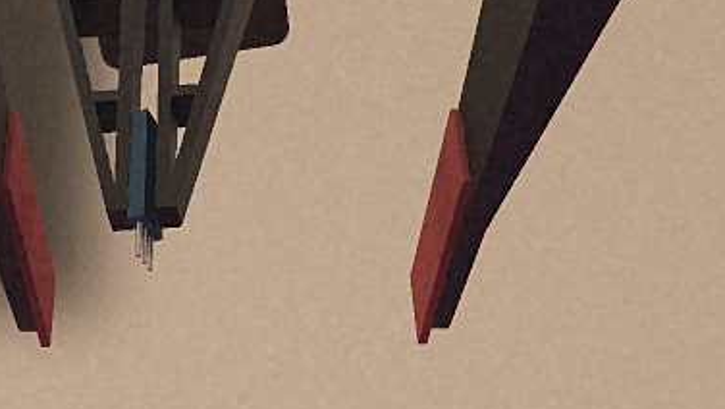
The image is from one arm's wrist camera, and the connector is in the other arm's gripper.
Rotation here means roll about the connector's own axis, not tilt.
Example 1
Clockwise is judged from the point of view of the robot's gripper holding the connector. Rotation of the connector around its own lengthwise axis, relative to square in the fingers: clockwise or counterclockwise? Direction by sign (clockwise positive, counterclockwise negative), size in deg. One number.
16
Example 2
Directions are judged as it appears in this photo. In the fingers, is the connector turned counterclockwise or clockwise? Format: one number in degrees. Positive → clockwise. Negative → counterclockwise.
-16
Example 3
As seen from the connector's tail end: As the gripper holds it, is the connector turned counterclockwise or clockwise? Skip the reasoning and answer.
Clockwise
